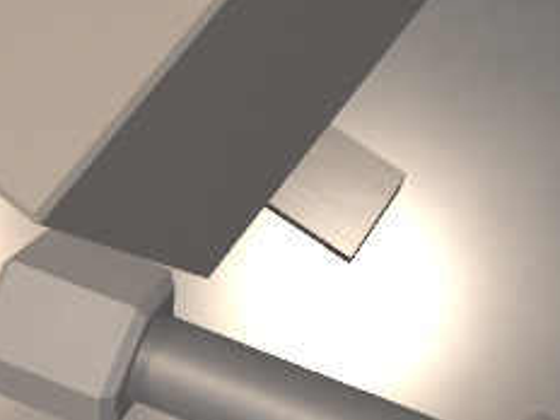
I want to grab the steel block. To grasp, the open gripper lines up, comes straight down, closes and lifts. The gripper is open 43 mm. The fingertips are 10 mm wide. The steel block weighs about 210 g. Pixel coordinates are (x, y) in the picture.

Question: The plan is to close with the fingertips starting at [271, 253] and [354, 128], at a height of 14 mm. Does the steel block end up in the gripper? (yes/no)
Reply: yes
